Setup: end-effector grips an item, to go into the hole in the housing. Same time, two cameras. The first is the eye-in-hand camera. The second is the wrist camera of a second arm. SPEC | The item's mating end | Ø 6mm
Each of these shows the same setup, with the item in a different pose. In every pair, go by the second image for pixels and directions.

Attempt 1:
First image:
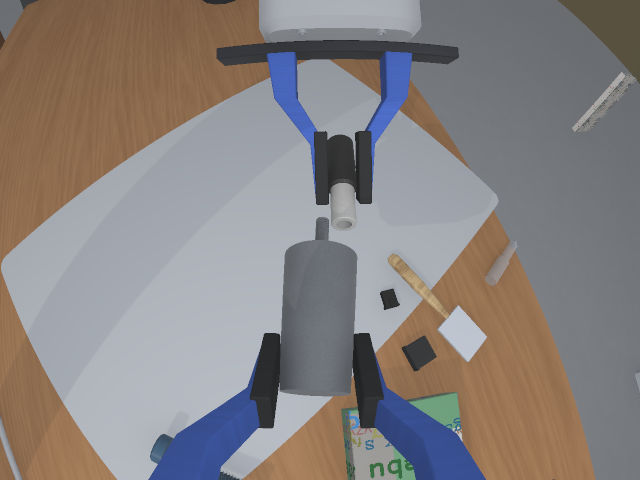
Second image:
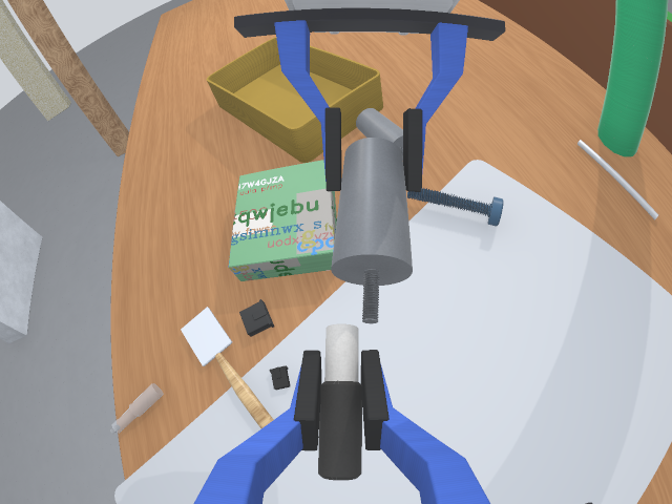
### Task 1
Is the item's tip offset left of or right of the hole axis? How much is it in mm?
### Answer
Right, 10.2 mm
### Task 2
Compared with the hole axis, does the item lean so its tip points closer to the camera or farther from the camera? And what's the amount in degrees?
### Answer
0 degrees
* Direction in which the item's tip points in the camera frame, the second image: [-0.06, 0.90, -0.43]

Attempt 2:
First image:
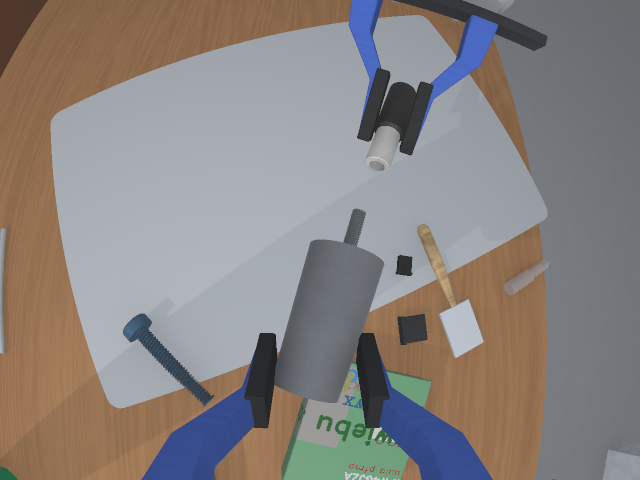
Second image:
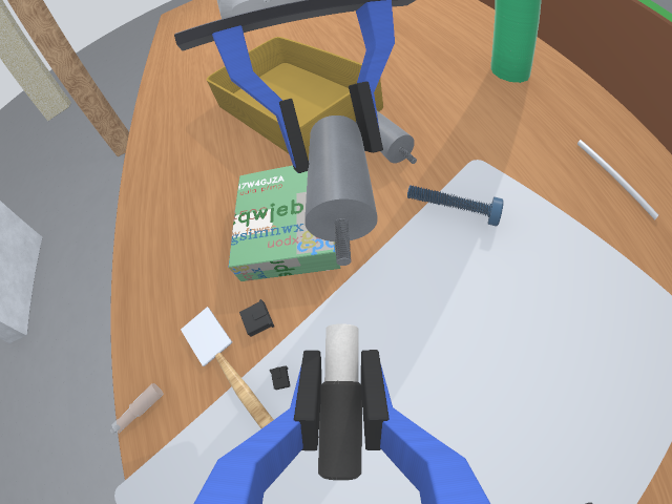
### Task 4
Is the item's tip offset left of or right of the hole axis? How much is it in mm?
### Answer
Right, 0.3 mm
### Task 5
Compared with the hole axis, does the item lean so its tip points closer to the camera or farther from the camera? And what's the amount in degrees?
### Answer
Closer, 6 degrees
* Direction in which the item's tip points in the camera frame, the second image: [0.04, 0.86, -0.51]
